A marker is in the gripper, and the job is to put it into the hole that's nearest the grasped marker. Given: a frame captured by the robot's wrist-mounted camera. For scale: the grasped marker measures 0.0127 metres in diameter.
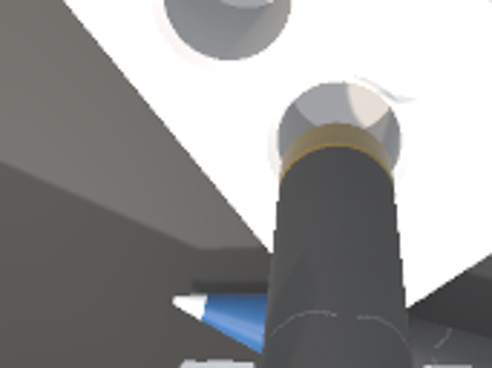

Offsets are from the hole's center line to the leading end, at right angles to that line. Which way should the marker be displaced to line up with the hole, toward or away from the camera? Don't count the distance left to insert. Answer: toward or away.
away
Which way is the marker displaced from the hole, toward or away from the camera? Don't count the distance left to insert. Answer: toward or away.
toward
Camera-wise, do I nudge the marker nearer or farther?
farther
